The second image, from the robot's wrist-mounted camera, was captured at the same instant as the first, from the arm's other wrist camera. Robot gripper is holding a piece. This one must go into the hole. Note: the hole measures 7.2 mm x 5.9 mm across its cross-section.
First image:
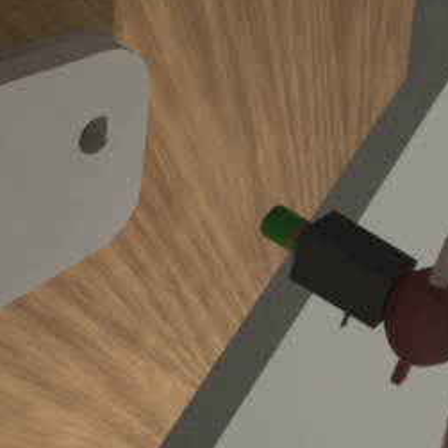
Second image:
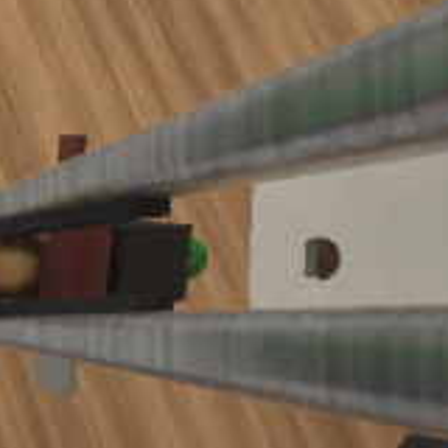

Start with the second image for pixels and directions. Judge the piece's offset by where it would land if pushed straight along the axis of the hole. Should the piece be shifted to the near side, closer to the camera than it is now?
Yes

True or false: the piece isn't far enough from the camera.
False

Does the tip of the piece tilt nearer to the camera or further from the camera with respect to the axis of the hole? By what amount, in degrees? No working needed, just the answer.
Further, 3 degrees

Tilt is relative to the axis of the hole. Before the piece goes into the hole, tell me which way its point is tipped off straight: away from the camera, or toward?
Away

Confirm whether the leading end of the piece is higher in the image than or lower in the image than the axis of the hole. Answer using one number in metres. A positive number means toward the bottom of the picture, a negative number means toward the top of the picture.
0.000

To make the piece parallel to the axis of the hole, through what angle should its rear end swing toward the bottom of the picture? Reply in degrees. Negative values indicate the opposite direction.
-2

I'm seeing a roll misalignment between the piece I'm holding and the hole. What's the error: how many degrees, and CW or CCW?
5° CW

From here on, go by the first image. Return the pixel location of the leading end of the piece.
[271, 219]

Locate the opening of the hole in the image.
[96, 135]

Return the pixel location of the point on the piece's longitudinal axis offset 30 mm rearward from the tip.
[419, 309]

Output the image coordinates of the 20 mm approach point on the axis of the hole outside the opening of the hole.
[204, 199]

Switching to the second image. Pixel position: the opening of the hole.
[318, 259]

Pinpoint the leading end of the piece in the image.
[188, 258]

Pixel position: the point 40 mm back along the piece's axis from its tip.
[22, 267]

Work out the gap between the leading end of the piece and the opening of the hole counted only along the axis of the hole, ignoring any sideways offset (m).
0.030 m

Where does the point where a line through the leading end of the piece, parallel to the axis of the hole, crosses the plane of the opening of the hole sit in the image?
[293, 260]

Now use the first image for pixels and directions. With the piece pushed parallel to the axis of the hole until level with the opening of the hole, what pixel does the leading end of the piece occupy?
[115, 126]
